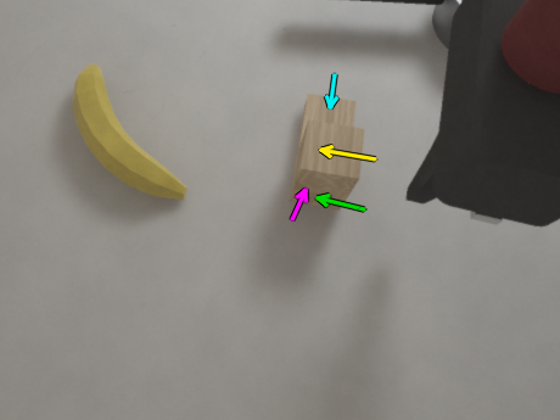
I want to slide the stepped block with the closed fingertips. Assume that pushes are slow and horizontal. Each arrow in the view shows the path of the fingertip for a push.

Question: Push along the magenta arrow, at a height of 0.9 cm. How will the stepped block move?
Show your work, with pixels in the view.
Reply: The push goes from [292, 219] to [305, 190].
In the view, it goes mostly up.
The center of mass is at [325, 155]. Projected to the push's height, it's at [321, 164].
The push's line passes through the center of mass.
Pushing up, through the center of mass, slides it with almost no turn.
Answer: It slides along with almost no turn.
